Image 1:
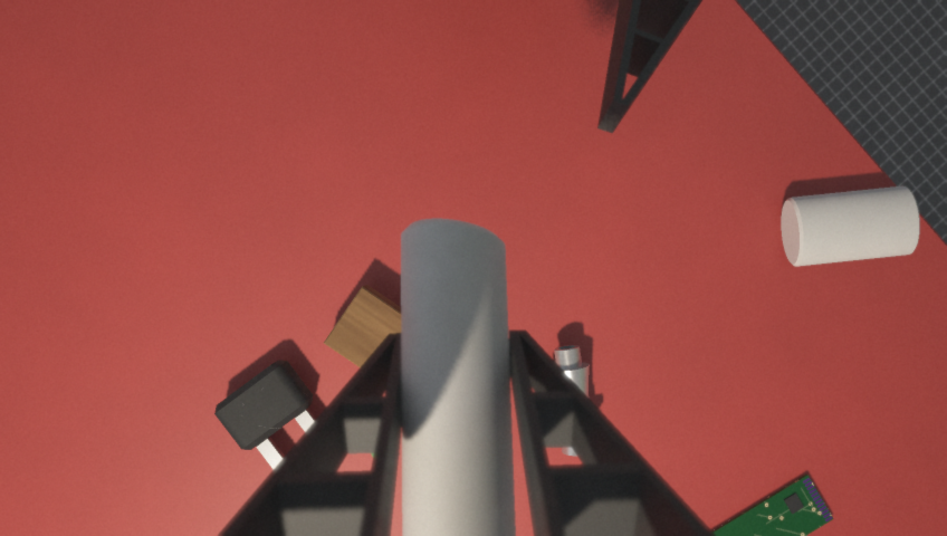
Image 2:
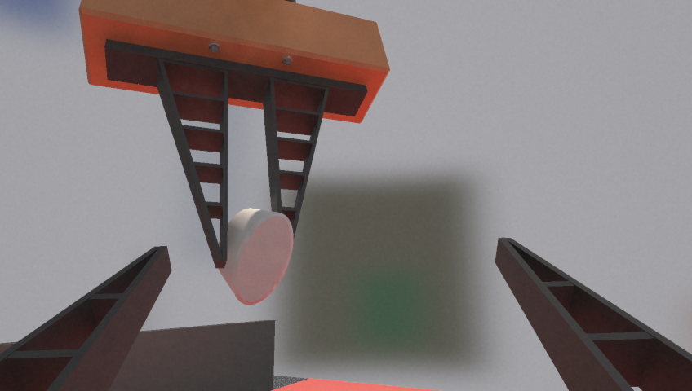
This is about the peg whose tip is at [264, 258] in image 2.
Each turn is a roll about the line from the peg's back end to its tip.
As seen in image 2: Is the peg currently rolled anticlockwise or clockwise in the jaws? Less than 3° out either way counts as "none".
Clockwise
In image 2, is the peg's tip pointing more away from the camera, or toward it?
Toward
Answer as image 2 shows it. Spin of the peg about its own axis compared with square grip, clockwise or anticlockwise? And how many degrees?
Clockwise, 18°
